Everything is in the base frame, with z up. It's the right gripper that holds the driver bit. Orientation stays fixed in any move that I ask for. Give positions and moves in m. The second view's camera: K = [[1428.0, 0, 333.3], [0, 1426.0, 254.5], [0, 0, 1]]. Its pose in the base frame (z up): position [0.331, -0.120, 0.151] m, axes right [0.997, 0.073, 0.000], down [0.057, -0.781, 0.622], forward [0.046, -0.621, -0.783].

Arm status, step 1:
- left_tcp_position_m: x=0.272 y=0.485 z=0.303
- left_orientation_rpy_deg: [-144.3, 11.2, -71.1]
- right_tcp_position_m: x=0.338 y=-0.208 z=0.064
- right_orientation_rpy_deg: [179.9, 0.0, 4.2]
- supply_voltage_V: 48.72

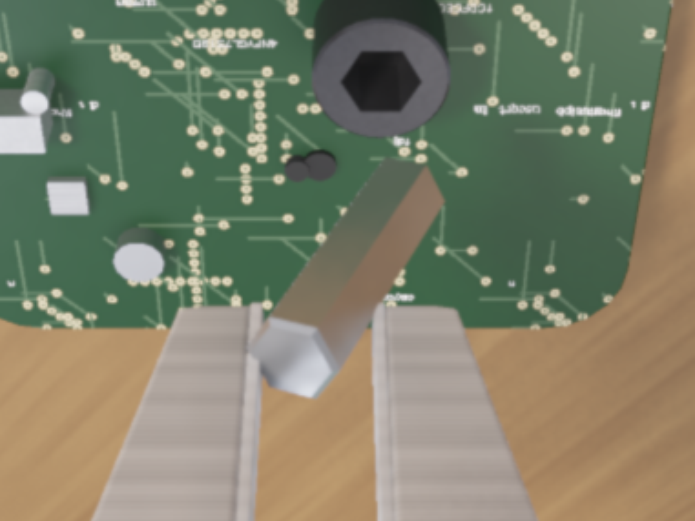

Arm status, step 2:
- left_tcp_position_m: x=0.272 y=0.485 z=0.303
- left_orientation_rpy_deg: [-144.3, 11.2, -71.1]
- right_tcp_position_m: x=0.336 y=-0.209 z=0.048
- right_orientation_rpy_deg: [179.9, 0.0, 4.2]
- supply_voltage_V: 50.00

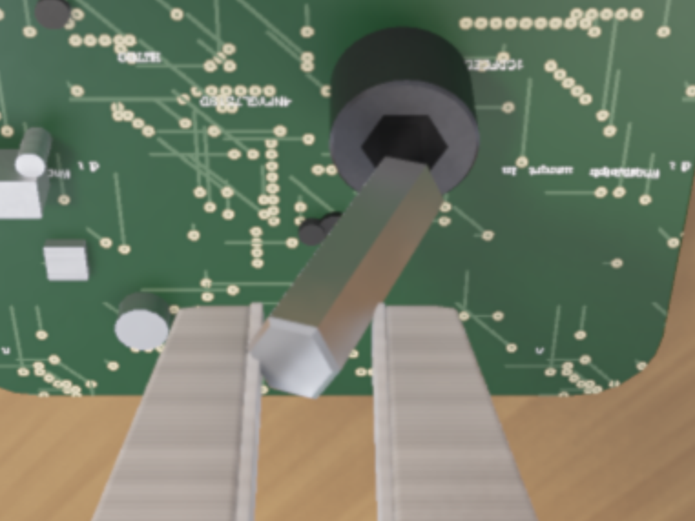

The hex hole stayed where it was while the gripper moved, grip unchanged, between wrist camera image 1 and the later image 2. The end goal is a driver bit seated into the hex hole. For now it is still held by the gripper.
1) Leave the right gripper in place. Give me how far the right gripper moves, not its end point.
x=0.000 y=0.000 z=0.000
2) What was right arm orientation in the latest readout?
[179.9, 0.0, 4.2]
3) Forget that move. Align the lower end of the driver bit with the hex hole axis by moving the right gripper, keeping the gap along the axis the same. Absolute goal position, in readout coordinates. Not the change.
x=0.336 y=-0.207 z=0.048
